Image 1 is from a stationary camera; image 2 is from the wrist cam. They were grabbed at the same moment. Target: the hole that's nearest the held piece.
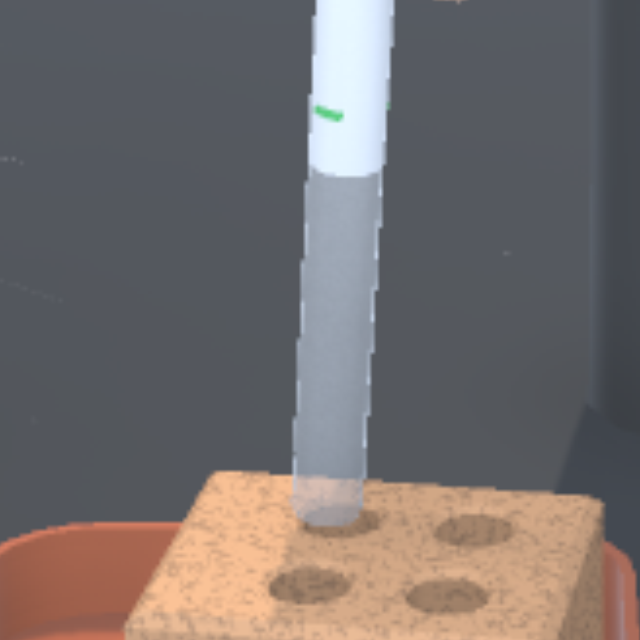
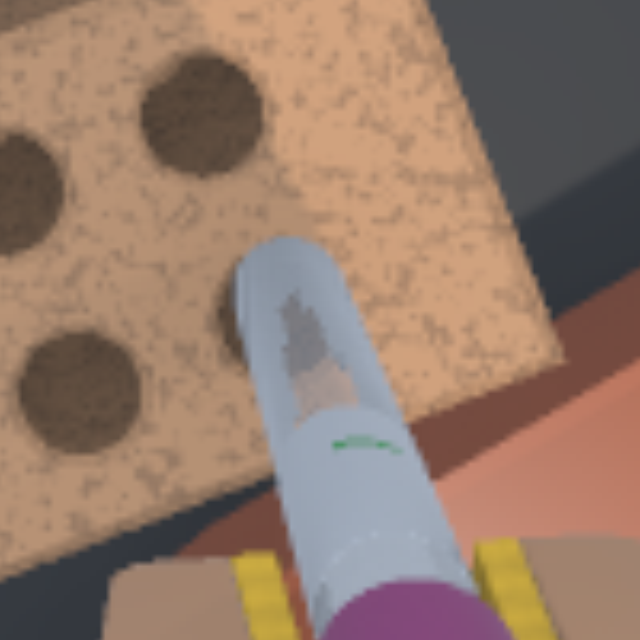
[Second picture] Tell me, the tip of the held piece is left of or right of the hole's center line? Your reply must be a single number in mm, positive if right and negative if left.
0
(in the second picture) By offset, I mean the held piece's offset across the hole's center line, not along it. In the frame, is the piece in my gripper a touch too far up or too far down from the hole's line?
up
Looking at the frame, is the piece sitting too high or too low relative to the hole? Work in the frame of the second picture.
Too high
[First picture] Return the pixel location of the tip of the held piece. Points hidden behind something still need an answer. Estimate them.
(326, 510)
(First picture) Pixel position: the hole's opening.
(340, 516)
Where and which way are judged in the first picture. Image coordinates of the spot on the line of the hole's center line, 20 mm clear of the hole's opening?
(333, 360)
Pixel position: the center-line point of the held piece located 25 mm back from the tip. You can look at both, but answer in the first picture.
(337, 317)
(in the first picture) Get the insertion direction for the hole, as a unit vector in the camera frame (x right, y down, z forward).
[0.02, 0.88, 0.47]
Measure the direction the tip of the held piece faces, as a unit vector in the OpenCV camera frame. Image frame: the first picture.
[-0.07, 0.86, 0.51]
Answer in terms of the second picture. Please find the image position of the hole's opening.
(282, 318)
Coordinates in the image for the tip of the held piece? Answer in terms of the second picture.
(288, 289)
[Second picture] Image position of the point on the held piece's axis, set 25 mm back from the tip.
(319, 384)
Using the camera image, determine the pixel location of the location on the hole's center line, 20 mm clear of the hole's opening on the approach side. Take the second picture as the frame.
(336, 392)
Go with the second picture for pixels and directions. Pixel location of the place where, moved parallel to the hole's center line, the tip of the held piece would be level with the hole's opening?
(283, 283)
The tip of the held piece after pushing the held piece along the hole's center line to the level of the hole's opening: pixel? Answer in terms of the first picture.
(327, 525)
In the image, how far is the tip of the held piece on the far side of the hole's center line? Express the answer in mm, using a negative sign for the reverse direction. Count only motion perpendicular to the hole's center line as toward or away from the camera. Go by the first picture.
-2
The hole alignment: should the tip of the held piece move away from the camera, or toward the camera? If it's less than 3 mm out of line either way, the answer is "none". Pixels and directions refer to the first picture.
none
